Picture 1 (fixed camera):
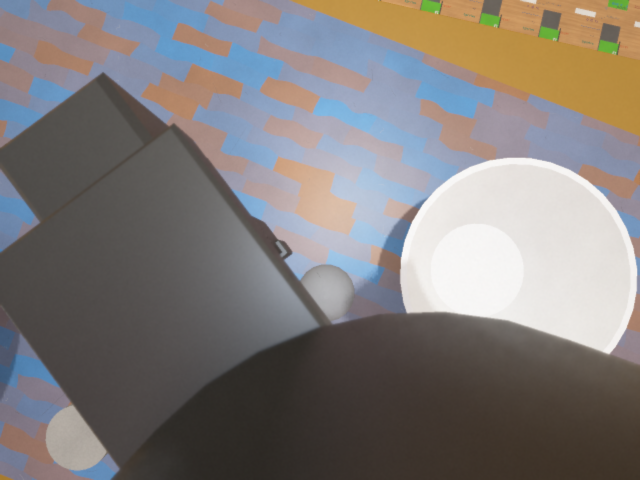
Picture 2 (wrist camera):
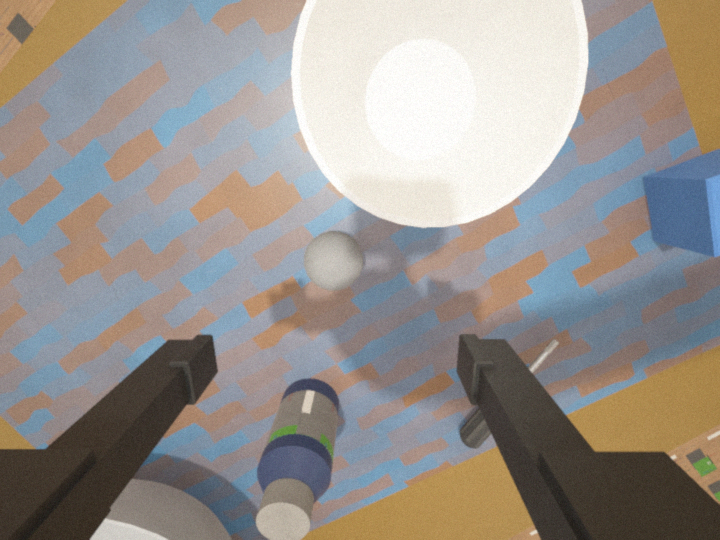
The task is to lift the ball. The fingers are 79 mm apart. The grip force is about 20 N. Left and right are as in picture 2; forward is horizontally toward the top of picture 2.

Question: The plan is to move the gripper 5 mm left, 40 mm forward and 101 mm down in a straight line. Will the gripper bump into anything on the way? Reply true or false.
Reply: true
